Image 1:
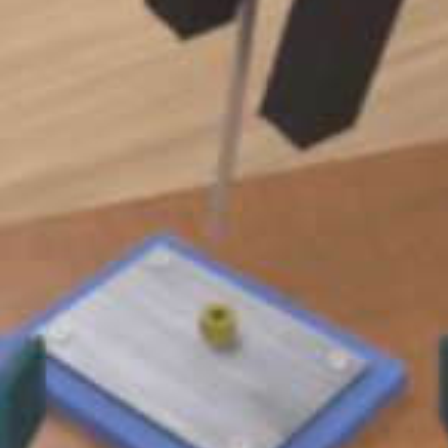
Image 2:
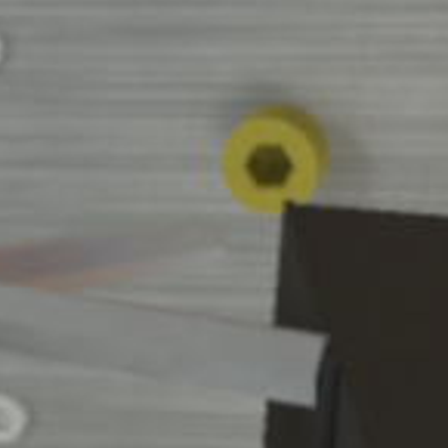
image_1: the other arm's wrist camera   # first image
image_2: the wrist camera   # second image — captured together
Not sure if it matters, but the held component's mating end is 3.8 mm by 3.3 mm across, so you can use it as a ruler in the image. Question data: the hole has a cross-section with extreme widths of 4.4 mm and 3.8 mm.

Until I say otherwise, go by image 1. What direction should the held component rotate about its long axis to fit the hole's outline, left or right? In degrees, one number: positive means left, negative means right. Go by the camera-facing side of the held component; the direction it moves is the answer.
-8

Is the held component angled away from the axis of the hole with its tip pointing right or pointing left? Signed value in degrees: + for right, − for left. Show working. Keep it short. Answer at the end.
Tip at (214, 240)
50 mm back along its center line: (246, 28)
If it were straight, that would be at (210, 45)
The difference has a component of 37.0 px right
At about 4.92 px/mm, that's 37.0 / 4.92 = 7.5 mm
Its tail end leans asin(7.5 / 50) = 9° that way, so its tip points left
So: -9

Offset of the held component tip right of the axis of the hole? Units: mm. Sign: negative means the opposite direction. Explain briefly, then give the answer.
Tip at (214, 240), hole at (217, 313)
Gap along the axis ≈ 22.2 mm
Pushed straight in, it lands at (215, 313)
Its miss has a component of 2.2 px left
Scale that way ≈ 4.24 px/mm
Offset = 2.2 / 4.24 = 0.5 mm
So: -0.5

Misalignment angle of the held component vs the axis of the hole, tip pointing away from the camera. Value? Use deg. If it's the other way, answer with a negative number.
-11

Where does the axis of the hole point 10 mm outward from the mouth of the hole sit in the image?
(217, 281)

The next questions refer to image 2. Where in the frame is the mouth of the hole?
(268, 166)

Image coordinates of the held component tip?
(205, 242)

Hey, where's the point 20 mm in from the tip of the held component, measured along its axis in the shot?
(134, 253)

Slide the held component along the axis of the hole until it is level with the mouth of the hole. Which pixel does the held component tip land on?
(264, 170)
